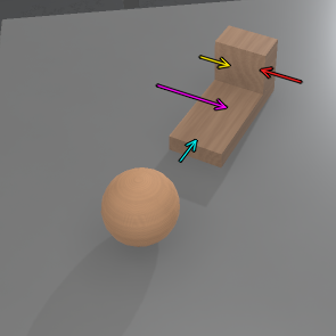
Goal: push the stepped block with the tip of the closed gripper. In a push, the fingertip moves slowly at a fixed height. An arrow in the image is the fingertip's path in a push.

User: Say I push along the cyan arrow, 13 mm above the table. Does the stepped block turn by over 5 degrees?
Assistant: No
